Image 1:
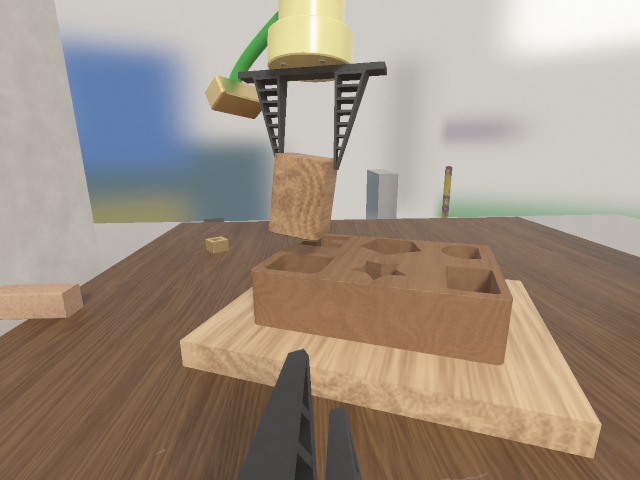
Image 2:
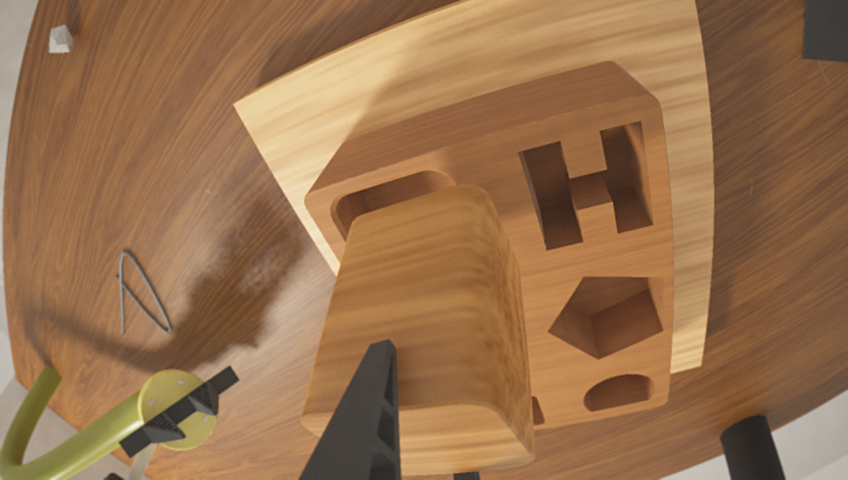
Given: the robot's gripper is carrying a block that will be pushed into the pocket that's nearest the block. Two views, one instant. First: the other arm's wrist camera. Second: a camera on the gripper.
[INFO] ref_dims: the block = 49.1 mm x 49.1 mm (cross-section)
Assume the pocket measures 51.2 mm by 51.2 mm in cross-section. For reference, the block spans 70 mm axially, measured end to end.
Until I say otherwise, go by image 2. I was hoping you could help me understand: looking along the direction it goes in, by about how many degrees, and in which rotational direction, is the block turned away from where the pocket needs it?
2° counterclockwise
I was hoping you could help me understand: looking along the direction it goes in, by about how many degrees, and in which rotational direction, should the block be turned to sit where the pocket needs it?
2° clockwise
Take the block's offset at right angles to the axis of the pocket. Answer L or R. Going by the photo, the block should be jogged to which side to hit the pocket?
L
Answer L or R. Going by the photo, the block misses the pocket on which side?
R
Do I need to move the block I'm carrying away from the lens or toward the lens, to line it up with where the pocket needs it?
I need to move it away from the lens.
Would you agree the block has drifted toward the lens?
Yes
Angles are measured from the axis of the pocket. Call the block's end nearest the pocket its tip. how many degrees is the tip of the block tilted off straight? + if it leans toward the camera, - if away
+6°
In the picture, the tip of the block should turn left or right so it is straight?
right
